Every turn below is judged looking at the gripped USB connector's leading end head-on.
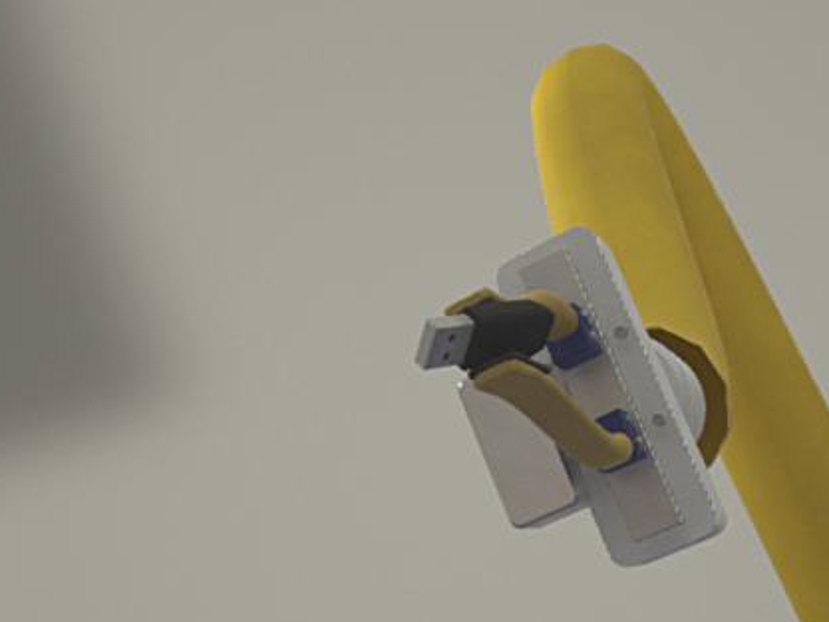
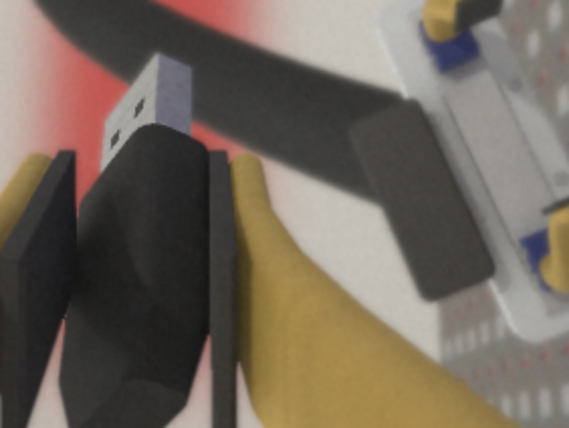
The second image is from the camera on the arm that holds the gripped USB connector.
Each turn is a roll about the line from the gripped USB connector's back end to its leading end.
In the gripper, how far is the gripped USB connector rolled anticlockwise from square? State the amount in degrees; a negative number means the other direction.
+31
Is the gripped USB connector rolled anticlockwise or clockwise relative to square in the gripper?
Anticlockwise
